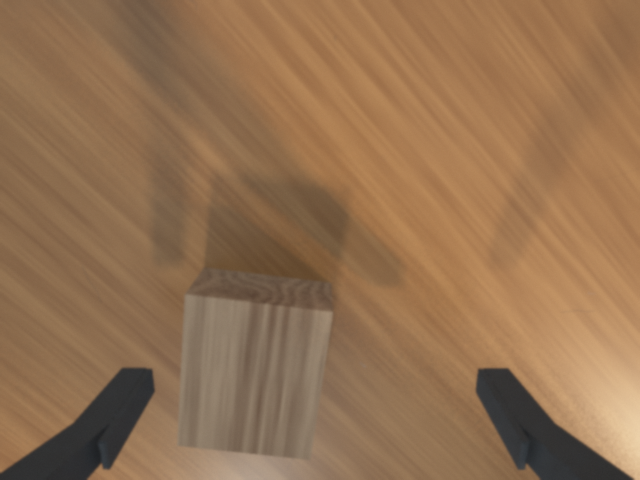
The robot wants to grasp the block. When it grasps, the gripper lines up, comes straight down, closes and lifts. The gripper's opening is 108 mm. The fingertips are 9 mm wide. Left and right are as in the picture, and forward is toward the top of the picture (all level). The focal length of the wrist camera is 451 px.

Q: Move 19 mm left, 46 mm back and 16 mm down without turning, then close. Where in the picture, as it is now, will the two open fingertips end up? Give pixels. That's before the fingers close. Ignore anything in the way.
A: (134, 457) and (404, 457)

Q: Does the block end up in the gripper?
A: No

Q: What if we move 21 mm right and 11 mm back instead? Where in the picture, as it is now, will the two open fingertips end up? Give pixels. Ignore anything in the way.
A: (219, 407) and (534, 407)

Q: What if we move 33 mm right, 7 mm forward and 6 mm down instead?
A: (254, 351) and (566, 351)

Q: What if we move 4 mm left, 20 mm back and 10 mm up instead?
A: (137, 451) and (468, 451)
